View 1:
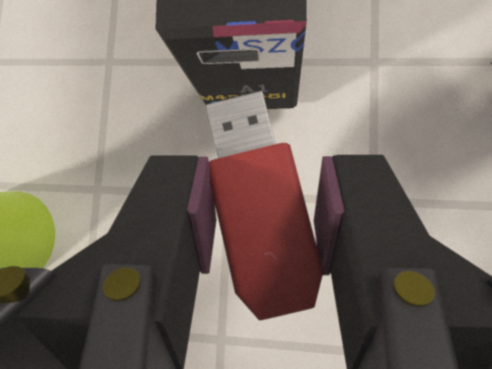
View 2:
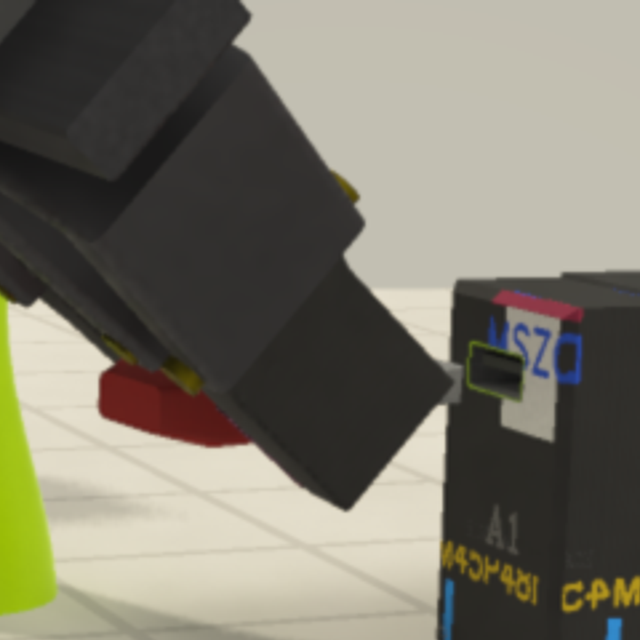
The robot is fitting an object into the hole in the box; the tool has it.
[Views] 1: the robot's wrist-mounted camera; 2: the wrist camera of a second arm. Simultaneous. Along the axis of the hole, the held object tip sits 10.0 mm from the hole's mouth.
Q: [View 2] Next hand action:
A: Swing the object's back end 2.2 deg toward the top of the picture and 13.7 deg to the far side, pivoting on its tip. Turn it 3.0 deg counterclockwise, as seen from its back end. Move the object 1.2 mm to the far side. Then push it straight in.
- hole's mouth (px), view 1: (229, 56)
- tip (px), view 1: (234, 101)
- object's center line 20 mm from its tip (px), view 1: (256, 192)
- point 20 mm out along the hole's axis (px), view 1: (228, 147)
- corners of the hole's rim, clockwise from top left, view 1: (197, 52), (257, 49), (259, 60), (203, 63)
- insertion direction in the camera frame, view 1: [0.01, -0.99, 0.11]
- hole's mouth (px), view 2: (495, 371)
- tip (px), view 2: (428, 375)
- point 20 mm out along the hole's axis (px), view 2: (348, 377)
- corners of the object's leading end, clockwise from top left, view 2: (396, 347), (464, 365), (461, 403), (393, 384)
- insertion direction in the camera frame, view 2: [0.89, -0.08, 0.45]
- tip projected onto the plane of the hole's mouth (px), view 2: (501, 372)
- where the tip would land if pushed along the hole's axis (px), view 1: (235, 56)

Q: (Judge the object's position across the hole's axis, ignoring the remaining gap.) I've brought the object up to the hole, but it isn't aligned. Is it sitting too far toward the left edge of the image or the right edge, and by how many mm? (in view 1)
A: The right edge, 1.2 mm

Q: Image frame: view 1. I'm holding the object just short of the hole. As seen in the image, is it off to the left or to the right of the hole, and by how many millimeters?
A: To the right, 1.2 mm
